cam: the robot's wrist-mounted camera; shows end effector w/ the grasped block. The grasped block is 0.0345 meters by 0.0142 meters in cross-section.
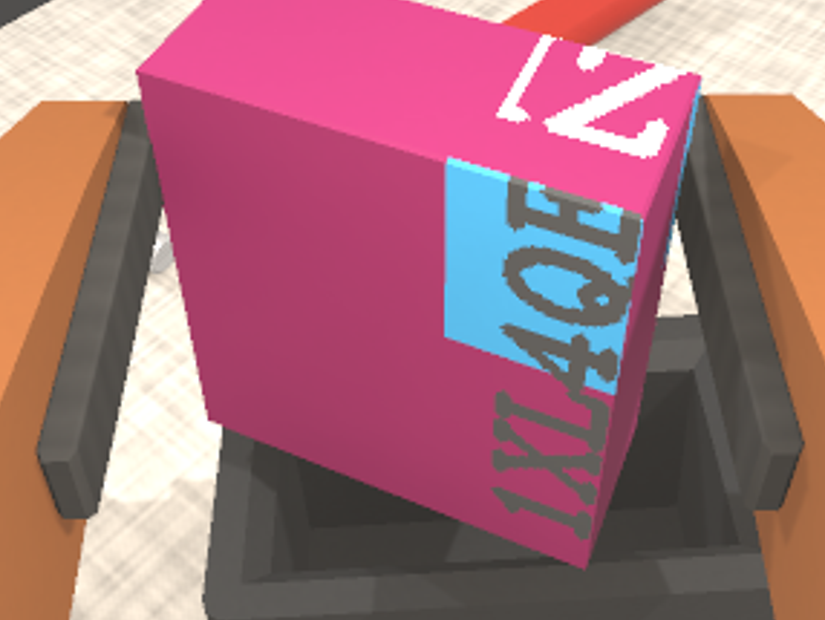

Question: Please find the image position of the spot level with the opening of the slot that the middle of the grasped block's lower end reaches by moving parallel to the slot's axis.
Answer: (421, 436)

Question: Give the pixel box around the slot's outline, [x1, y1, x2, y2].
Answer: [267, 355, 742, 560]

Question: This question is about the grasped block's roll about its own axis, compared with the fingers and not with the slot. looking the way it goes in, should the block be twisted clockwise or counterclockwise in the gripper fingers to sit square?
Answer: counterclockwise

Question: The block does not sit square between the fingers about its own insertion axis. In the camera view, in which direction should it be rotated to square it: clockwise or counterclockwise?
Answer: Counterclockwise

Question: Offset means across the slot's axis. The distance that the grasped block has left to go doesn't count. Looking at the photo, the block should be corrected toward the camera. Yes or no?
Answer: Yes

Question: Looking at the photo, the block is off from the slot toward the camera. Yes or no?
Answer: No

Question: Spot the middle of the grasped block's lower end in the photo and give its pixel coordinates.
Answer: (420, 425)

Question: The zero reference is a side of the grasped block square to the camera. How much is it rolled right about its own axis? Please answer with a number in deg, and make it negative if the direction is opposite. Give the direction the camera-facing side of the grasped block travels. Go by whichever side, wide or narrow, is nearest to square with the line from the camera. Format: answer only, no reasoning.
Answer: -24

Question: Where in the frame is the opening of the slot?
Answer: (495, 451)

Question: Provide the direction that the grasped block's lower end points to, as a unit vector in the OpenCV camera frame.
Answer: [0.01, 0.76, 0.65]

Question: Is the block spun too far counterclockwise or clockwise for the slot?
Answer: Clockwise

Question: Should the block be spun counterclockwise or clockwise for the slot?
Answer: Counterclockwise

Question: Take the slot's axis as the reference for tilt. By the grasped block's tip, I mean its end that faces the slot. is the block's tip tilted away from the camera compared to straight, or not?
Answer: yes

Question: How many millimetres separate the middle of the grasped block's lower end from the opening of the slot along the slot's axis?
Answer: 1 mm

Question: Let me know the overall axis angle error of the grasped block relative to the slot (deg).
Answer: 4
